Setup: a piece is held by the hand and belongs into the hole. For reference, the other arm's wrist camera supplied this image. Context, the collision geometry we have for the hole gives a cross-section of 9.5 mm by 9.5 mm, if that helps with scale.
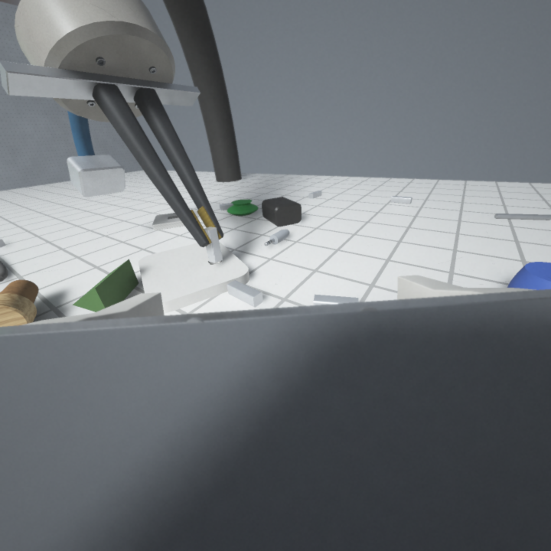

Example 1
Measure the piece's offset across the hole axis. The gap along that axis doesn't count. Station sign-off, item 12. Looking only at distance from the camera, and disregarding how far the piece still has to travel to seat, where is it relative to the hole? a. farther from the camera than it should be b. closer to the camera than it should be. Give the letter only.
b
